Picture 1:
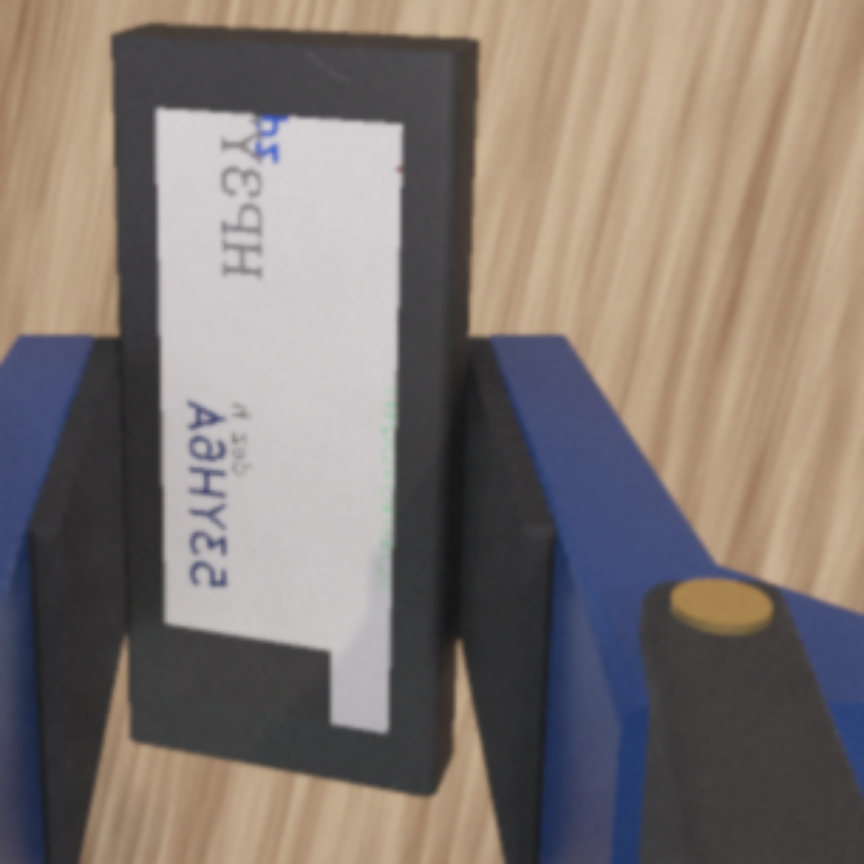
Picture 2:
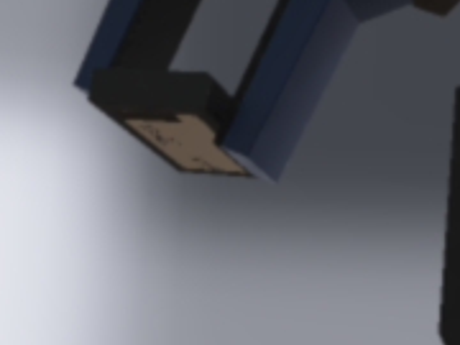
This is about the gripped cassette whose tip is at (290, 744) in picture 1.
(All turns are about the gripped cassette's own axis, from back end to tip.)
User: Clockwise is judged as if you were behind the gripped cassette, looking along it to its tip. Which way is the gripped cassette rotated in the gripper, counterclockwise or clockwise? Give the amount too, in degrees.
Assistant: 18° clockwise

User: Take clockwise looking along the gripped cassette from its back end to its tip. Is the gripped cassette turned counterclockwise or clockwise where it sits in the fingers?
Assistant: Clockwise
